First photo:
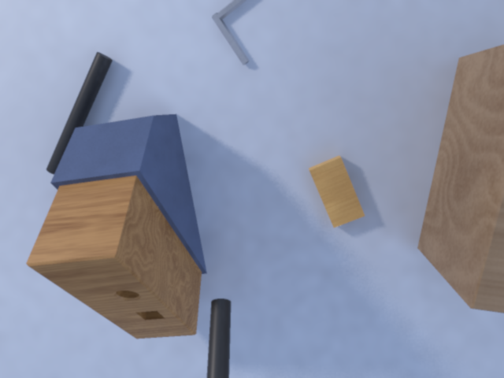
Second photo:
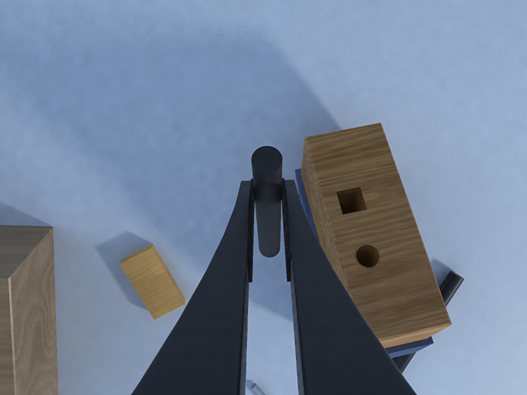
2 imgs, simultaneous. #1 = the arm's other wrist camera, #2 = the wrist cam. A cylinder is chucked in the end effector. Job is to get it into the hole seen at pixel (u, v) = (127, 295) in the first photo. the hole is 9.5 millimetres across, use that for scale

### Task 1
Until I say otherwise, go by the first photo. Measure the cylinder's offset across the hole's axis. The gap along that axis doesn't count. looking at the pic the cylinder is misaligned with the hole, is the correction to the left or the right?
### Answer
to the left
